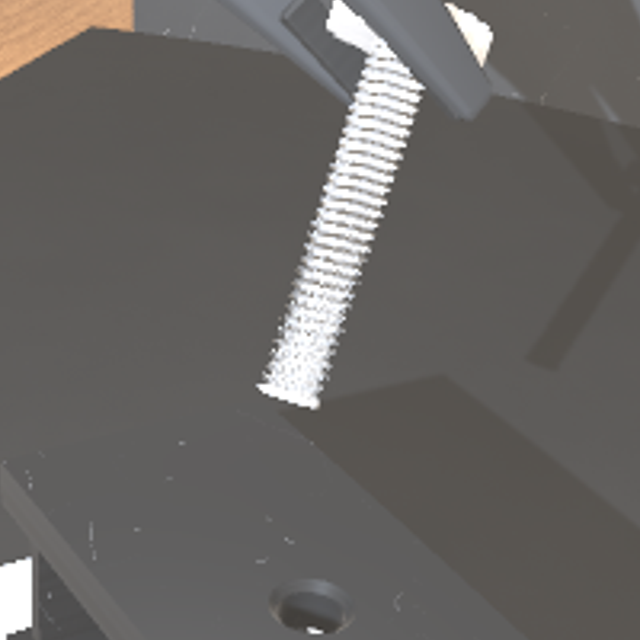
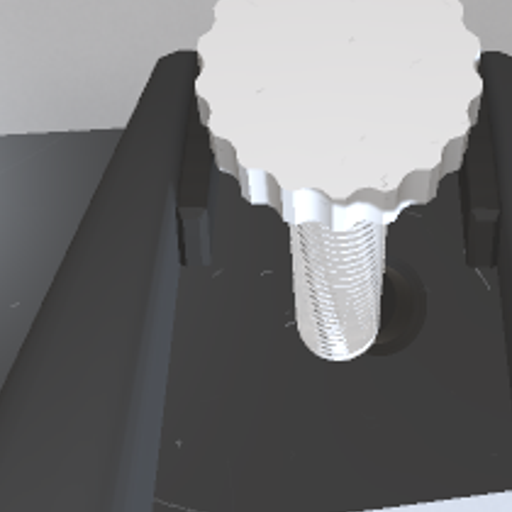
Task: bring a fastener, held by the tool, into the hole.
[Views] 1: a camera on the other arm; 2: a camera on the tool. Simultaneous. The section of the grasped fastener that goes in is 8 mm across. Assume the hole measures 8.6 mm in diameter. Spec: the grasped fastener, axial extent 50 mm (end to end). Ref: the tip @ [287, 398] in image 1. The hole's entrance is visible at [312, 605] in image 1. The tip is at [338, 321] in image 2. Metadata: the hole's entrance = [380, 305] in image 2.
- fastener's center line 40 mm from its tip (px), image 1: [390, 89]
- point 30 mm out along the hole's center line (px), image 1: [341, 396]
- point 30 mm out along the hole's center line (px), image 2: [484, 329]
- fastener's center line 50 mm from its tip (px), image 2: [338, 68]
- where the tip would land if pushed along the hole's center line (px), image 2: [276, 303]
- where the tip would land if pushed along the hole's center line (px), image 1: [270, 551]
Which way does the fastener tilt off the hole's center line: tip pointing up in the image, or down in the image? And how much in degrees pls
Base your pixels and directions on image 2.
down, 19°
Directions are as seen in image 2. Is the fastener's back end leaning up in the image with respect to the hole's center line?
yes
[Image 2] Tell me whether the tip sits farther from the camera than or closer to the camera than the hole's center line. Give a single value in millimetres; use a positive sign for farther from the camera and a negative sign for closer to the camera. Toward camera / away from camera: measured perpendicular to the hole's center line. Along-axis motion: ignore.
-11.7
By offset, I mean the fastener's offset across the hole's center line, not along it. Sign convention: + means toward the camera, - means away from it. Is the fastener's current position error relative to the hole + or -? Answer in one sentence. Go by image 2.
The error is +.
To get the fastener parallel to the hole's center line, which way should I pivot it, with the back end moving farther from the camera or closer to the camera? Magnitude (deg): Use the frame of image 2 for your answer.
farther, 23°
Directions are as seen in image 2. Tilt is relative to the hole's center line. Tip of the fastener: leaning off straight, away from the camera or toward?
Away
